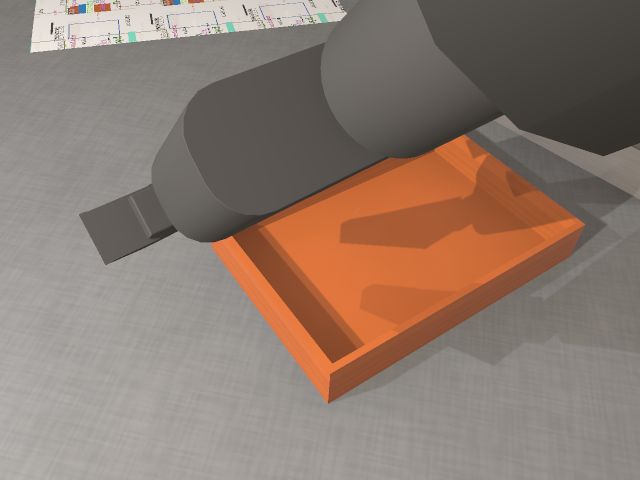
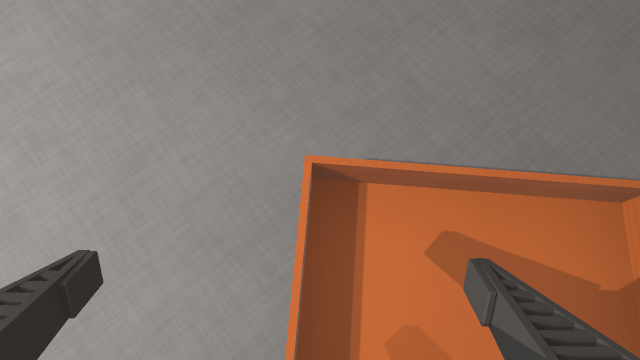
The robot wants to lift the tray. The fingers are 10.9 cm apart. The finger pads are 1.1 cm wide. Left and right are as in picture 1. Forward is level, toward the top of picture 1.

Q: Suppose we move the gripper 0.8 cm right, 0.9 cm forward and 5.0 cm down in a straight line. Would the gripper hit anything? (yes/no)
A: no
